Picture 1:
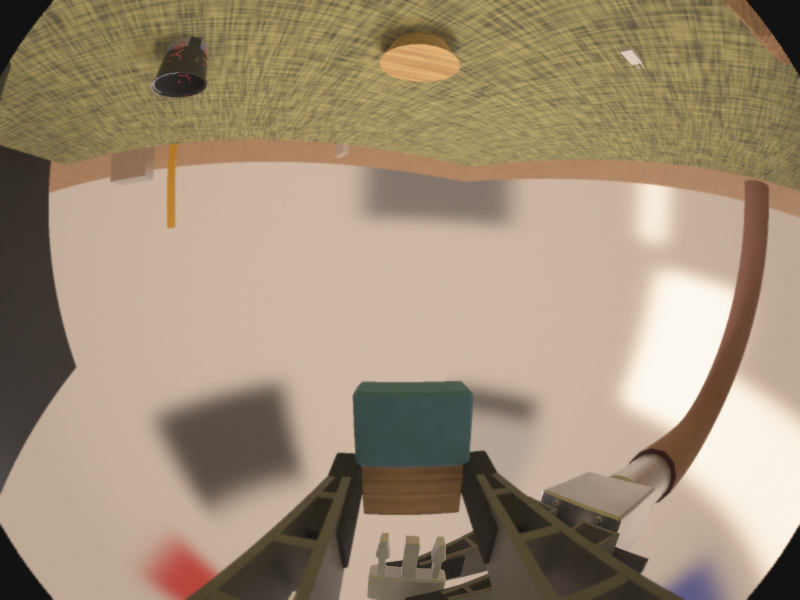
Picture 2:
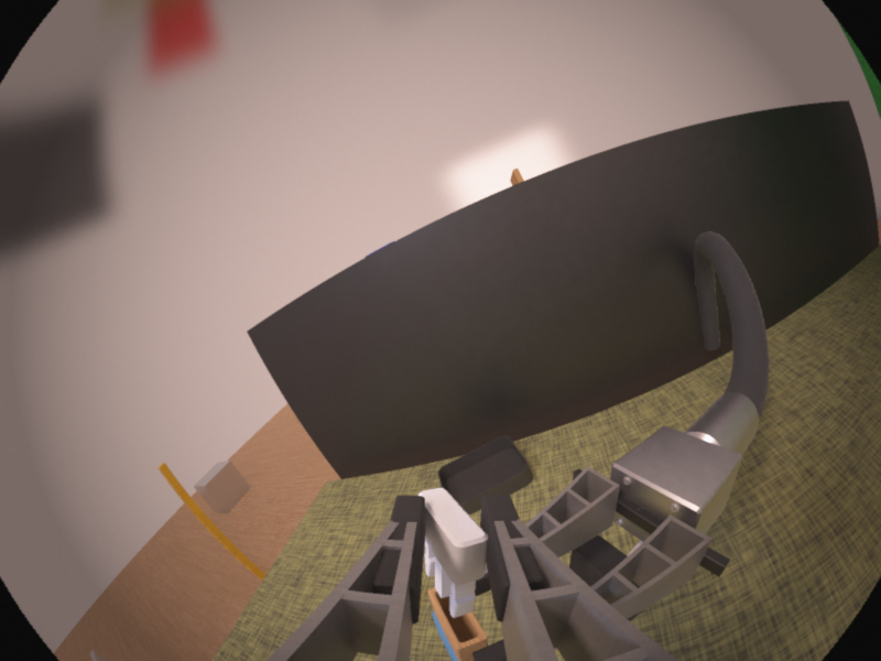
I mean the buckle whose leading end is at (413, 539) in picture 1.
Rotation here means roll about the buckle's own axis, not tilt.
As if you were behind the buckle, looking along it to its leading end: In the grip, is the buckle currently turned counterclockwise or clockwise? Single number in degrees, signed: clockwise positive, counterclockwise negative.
-22.4
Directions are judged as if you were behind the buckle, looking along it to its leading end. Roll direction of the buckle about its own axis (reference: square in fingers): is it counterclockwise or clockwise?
counterclockwise
